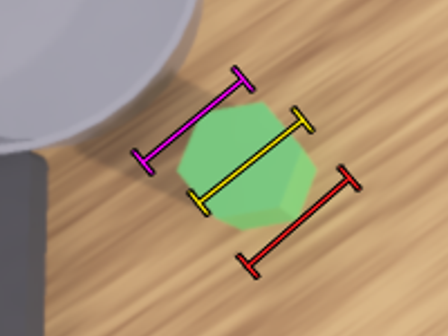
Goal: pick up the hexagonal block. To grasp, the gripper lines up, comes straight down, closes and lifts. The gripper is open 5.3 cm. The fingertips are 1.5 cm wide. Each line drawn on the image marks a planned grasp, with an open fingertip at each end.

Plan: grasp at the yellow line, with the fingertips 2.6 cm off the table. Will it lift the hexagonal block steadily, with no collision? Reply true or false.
true
